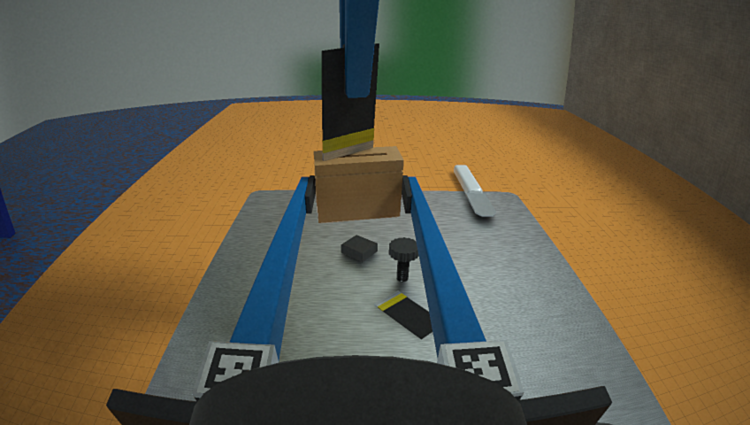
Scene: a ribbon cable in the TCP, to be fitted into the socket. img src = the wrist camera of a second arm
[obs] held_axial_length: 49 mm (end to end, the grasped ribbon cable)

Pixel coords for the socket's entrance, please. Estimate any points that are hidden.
(357,155)
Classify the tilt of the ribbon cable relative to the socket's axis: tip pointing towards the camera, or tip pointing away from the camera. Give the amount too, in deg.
Away, 7°
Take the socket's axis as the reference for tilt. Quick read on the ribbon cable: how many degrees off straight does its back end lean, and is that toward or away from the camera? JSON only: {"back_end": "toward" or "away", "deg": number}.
{"back_end": "toward", "deg": 7}
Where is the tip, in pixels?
(348,153)
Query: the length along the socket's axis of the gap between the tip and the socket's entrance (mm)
0.6 mm
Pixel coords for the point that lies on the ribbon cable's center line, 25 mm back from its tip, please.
(349,102)
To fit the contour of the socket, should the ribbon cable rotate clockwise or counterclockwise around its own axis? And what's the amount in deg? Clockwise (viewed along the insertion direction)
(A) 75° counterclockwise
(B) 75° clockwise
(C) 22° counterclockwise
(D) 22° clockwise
D
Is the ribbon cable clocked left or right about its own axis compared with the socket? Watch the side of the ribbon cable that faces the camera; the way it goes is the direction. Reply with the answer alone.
Right
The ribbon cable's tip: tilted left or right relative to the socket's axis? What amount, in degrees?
Left, 1°
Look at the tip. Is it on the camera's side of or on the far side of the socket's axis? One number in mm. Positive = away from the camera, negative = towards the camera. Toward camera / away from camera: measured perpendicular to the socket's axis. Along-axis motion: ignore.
0.3
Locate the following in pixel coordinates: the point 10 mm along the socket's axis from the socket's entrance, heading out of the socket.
(357,134)
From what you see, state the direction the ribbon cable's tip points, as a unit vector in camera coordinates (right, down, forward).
[-0.06, 0.76, 0.65]
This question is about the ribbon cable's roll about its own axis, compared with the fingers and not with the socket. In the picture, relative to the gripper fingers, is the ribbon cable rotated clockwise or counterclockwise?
It's rotated counterclockwise.
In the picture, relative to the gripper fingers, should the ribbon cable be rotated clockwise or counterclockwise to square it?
It should be rotated clockwise.
